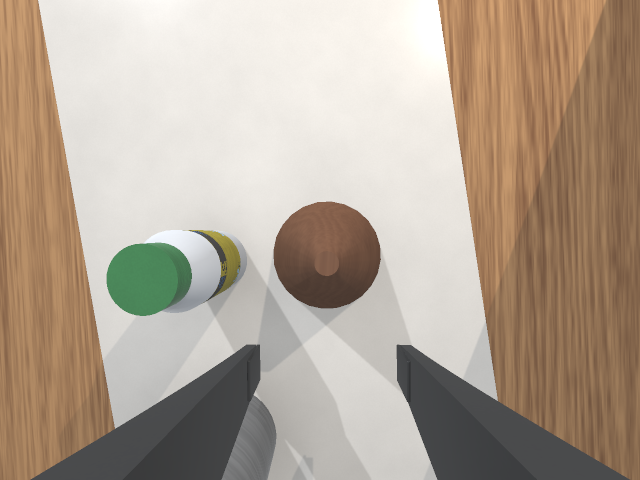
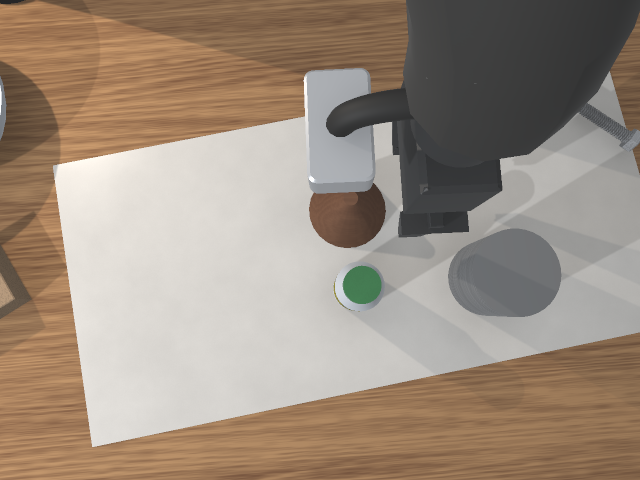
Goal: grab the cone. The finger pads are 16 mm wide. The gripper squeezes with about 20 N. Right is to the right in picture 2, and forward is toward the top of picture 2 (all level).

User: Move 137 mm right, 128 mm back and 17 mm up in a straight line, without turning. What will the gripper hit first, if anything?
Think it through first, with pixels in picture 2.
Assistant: Path of the gripper's tip: (405, 192) to (603, 361)
Height above the table: 63 mm to 80 mm
After 51 mm, a finger hits the cylinder at (473, 276).
Answer: The cylinder
